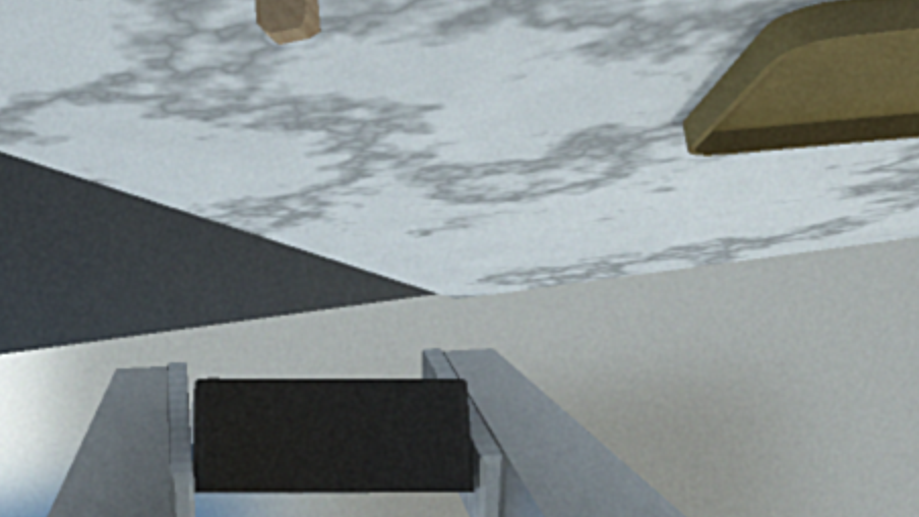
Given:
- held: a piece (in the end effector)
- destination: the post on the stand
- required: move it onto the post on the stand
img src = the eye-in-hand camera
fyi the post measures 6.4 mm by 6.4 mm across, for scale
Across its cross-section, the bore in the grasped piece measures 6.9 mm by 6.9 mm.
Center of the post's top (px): (289, 36)
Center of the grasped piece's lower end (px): (316, 390)
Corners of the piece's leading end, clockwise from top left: (194, 377), (470, 378), (415, 400), (192, 400)
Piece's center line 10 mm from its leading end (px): (319, 482)
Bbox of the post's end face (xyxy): [269, 27, 310, 44]
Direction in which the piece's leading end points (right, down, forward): [0.00, -0.96, 0.29]
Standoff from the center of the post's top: 43 mm
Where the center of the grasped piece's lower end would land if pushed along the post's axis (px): (288, 36)

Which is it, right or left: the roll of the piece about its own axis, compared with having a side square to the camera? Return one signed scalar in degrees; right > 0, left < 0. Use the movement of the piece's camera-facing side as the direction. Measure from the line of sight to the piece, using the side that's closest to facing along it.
6.7

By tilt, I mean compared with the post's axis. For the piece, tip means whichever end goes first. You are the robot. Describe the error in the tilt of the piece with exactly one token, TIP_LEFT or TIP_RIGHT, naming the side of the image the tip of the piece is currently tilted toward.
TIP_RIGHT

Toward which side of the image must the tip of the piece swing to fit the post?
Left

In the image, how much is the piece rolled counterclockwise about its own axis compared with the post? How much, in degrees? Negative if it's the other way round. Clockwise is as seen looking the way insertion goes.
-22.8

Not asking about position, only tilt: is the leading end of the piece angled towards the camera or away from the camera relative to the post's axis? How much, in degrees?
0.9° away

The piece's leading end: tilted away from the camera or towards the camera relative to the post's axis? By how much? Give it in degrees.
0.9° away
